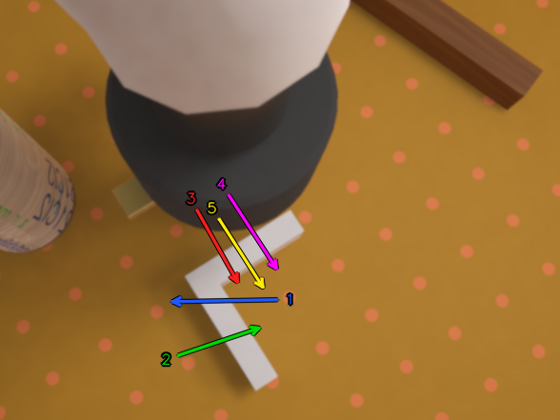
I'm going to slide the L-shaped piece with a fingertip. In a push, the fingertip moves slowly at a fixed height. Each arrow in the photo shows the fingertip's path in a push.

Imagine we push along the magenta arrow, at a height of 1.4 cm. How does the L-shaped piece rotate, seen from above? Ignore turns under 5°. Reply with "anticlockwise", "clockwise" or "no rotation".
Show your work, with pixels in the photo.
The push goes from [228, 195] to [276, 268].
In the photo, it goes mostly down.
The center of mass is at [241, 292].
The push's line passes right of the center of mass.
Pushing down, right of the center of mass, turns it clockwise.
Answer: clockwise
